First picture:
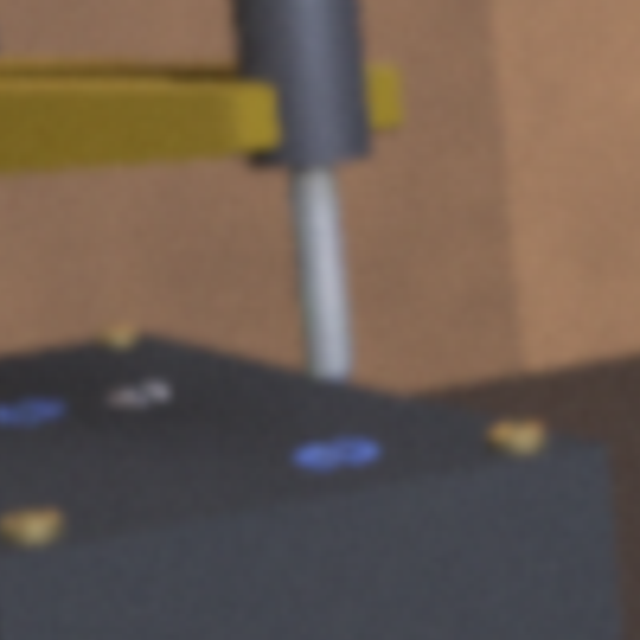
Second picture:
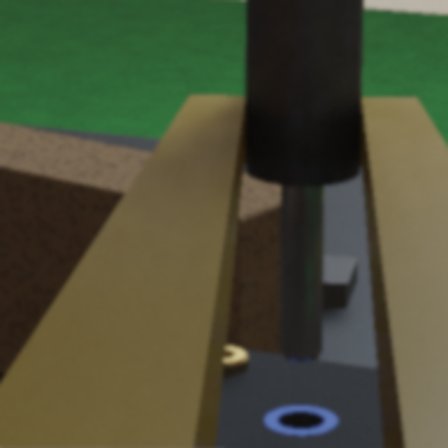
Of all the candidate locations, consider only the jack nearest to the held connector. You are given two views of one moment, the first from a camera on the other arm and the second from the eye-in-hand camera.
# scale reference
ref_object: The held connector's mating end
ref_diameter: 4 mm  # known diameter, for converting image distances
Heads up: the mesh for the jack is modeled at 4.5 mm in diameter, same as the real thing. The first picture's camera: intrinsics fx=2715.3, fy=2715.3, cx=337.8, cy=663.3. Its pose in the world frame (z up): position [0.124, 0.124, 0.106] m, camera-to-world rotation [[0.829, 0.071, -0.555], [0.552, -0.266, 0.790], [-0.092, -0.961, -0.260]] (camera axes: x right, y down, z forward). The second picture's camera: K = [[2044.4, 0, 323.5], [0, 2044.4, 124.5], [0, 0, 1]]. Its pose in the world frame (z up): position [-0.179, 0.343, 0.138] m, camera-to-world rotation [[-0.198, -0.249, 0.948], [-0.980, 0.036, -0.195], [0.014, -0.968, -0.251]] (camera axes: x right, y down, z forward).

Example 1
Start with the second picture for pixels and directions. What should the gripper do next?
It's lined up and straight, so slide it straight in.

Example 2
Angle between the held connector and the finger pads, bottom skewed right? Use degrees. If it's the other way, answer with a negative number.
0

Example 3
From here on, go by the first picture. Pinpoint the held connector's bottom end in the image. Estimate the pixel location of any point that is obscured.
(330, 379)

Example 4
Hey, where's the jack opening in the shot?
(336, 454)

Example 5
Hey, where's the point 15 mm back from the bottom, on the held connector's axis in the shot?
(313, 198)

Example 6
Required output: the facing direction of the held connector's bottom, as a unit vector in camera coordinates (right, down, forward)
[0.09, 0.96, 0.26]

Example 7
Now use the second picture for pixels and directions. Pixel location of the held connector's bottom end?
(300, 357)

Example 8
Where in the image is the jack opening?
(301, 420)

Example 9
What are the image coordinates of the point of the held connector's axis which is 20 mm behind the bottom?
(303, 149)

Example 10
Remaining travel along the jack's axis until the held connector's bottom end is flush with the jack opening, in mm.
6 mm

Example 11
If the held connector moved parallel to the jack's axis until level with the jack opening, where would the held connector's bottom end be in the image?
(299, 420)

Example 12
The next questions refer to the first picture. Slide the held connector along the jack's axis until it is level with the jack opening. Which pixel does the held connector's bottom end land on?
(337, 454)

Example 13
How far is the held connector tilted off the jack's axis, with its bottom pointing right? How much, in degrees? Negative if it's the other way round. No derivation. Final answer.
0
